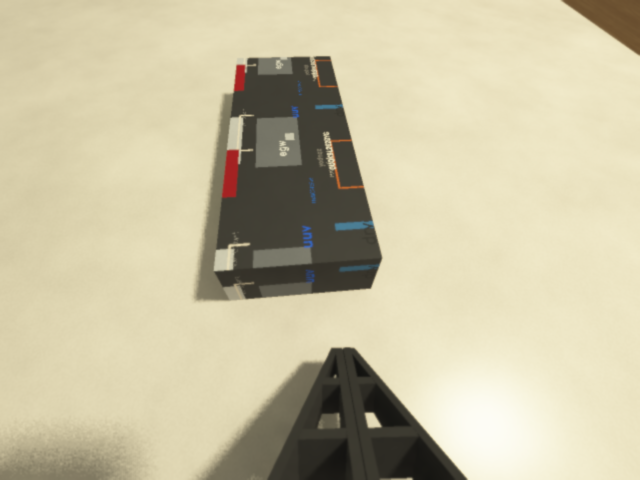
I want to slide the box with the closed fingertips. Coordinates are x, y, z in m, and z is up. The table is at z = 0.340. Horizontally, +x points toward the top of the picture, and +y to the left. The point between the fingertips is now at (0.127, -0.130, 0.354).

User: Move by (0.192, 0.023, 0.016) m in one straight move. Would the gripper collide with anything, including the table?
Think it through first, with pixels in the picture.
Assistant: Path of the gripper's tip: (342, 357) to (295, 33)
Height above the table: 0.014 m to 0.030 m
After 0.027 m, a finger hits the box at (321, 269).
Answer: Yes

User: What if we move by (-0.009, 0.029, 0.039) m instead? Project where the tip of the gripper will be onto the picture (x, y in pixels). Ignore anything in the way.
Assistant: (205, 355)

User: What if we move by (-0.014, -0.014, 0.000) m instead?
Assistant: (394, 410)
